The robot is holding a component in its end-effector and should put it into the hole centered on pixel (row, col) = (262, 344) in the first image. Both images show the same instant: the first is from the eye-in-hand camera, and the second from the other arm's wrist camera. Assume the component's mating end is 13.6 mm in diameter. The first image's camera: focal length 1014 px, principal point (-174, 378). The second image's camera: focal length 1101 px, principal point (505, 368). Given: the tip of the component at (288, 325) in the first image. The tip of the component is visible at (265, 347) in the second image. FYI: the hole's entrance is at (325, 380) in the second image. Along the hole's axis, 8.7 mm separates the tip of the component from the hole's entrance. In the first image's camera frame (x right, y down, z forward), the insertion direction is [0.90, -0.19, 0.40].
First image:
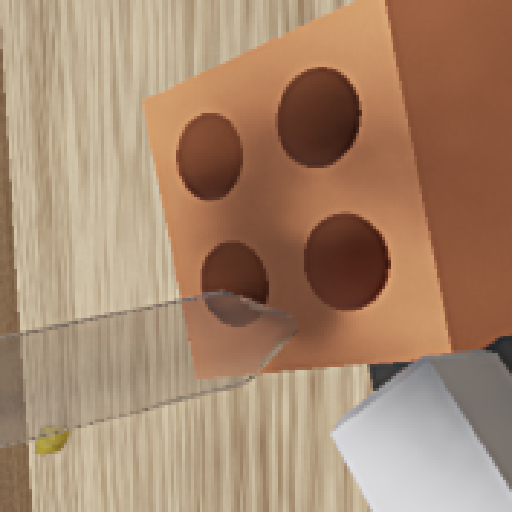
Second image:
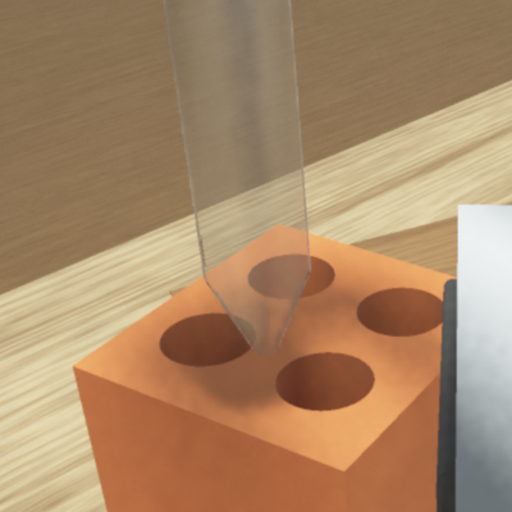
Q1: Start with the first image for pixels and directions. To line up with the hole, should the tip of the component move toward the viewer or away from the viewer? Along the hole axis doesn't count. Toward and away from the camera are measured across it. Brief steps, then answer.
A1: The first image: leading end at (288, 325), hole at (344, 262)
The second image: leading end at (265, 347), hole at (325, 380)
Let g be the gap along the axis, d the offset away from the first image's camera, and s the offset downward in the first image
s ≈ 7.1 mm
In the first image it looks 8.7 mm out along the axis: 0.63 g + 0.78 d - 0.03 s = 8.7
In the second image it looks -7.6 mm across the axis (right is positive): -0.82 d - 0.57 s = -7.6
Solving: g = 8.8 mm, d = 4.3 mm
Answer: Toward

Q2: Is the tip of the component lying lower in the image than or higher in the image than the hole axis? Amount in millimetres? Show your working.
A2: Leading end at (288, 325), hole at (344, 262)
Gap along the axis ≈ 8.7 mm
Pushed straight in, it lands at (330, 315)
Its miss has a component of 48.6 px toward the bottom of the picture
Scale that way ≈ 6.86 px/mm
Offset = 48.6 / 6.86 = 7.1 mm
Answer: 7.1 mm lower
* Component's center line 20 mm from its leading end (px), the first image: (182, 349)
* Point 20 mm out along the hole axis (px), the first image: (242, 283)
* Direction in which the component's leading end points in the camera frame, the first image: [0.90, -0.19, 0.40]
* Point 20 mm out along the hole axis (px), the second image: (316, 260)
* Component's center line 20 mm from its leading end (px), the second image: (251, 216)
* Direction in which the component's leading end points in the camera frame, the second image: [-0.04, 0.81, 0.59]
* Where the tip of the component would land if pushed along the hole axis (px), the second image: (271, 398)
